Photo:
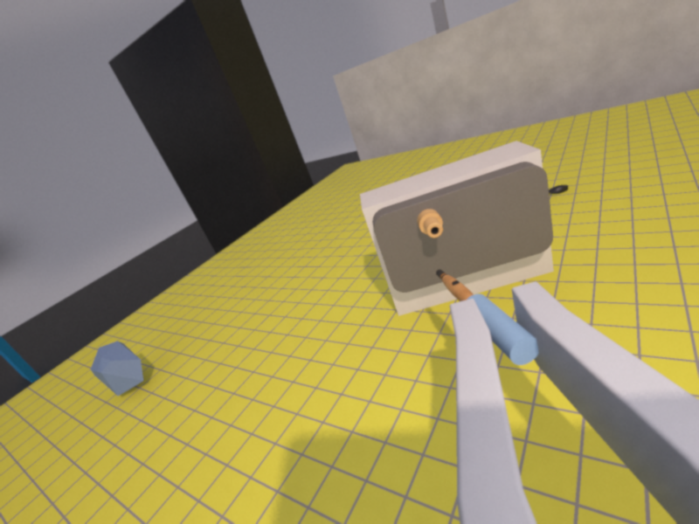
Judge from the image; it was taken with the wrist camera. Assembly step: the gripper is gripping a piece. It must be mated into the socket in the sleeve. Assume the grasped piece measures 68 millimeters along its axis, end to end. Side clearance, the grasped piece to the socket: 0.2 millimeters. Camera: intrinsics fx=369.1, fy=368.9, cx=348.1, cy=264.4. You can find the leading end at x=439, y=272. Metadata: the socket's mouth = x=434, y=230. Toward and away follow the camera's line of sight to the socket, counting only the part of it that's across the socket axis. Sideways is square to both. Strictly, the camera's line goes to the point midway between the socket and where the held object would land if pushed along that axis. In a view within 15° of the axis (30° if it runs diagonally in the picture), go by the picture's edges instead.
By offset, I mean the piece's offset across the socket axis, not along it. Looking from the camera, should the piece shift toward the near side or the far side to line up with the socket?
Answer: Near side
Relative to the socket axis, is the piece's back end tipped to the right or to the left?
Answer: Right
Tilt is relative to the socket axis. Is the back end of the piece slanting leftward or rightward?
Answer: It slants rightward.
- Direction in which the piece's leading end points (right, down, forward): [-0.19, -0.36, 0.91]
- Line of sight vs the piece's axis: 33°
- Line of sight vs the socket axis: 25°
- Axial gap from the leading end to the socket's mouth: 11.9 mm
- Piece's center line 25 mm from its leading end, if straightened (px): x=452, y=299
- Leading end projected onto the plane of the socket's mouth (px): x=433, y=261
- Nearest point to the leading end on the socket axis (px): x=440, y=239
